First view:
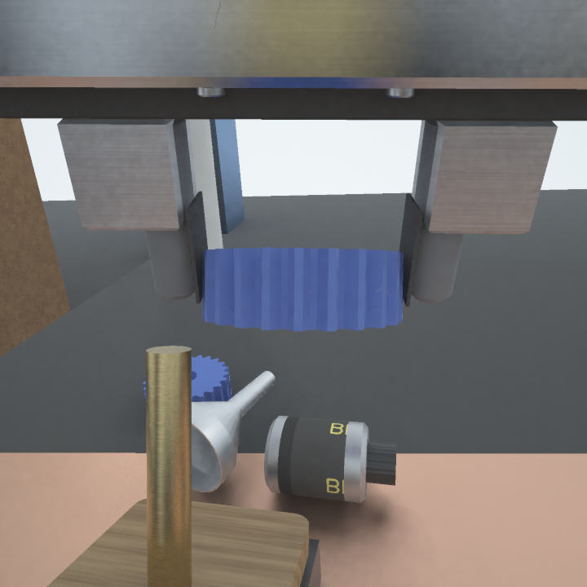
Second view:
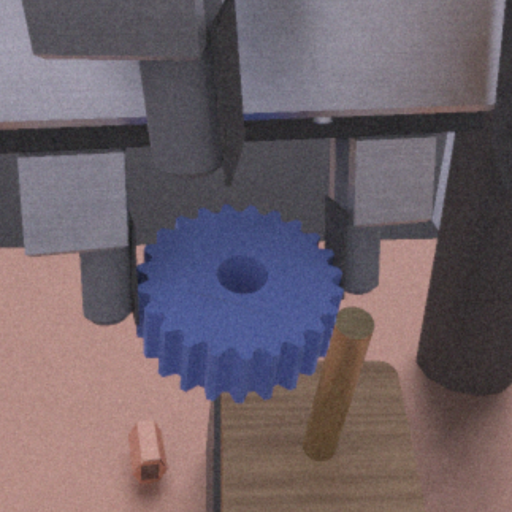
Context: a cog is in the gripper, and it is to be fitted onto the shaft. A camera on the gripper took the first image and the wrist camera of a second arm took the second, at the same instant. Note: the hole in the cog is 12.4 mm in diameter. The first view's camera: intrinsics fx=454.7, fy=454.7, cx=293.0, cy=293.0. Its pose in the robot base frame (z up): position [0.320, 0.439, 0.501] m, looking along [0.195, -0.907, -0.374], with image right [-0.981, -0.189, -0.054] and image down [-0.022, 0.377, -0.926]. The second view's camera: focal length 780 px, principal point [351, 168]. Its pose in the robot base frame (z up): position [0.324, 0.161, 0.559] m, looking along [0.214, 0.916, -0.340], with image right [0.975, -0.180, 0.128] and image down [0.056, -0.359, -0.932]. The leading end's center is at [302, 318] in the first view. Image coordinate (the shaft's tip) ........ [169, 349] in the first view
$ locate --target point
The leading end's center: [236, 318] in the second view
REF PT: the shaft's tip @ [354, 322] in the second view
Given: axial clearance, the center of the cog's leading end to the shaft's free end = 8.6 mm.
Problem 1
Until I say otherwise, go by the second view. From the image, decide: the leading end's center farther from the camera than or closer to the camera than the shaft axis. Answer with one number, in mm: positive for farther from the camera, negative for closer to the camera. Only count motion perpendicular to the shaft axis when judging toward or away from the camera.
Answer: -14.1
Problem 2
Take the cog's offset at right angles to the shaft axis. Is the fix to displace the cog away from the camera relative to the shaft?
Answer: Yes
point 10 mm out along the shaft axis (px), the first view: [168, 310]
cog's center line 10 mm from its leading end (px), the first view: [302, 278]
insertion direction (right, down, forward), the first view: [-0.01, 1.00, 0.05]
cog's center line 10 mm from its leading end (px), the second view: [239, 292]
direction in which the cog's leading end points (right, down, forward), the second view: [-0.18, 0.76, 0.62]
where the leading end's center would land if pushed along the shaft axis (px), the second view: [233, 339]
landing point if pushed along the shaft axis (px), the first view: [301, 351]
